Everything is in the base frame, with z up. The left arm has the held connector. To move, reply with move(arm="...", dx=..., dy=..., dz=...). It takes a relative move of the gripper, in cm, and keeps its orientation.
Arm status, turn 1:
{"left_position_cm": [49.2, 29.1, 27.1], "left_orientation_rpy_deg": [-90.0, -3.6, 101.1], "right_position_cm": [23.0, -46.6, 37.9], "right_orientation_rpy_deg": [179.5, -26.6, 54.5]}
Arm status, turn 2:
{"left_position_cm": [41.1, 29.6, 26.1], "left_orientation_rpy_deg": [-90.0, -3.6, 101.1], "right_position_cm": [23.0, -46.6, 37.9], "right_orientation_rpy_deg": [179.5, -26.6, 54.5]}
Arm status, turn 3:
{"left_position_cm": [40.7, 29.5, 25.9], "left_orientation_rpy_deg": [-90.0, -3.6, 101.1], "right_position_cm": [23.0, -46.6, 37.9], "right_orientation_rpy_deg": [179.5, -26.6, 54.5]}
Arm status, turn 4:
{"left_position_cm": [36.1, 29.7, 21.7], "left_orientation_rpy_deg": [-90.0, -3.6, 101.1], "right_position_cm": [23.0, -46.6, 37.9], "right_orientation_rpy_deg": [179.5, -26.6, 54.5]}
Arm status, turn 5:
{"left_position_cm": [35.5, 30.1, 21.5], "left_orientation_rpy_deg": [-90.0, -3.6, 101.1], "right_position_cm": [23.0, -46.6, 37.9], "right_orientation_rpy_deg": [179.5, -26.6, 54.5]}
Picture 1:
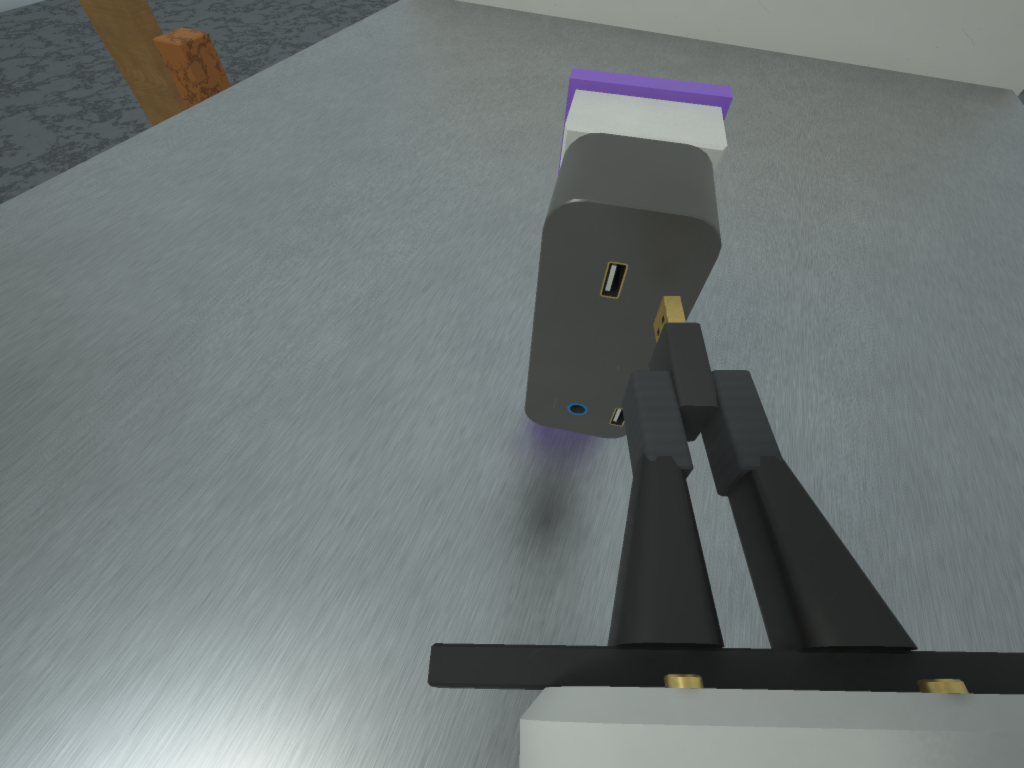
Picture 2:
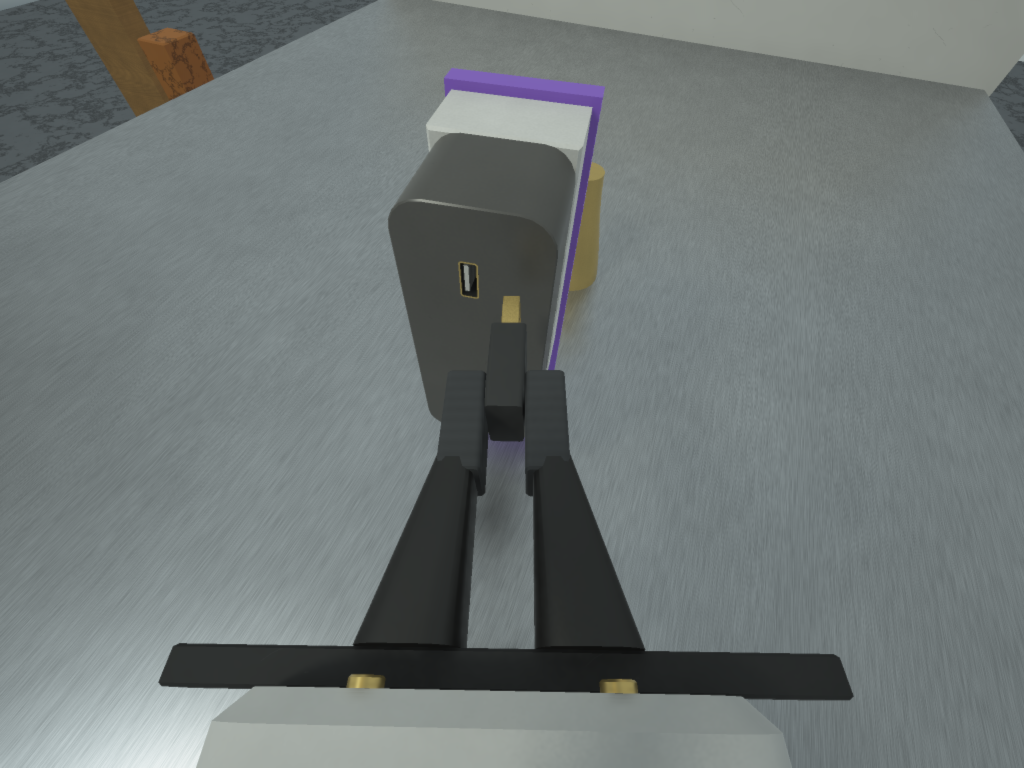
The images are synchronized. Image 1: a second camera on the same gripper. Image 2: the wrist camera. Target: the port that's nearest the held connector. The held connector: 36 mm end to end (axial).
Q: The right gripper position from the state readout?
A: [23.0, -46.6, 37.9]
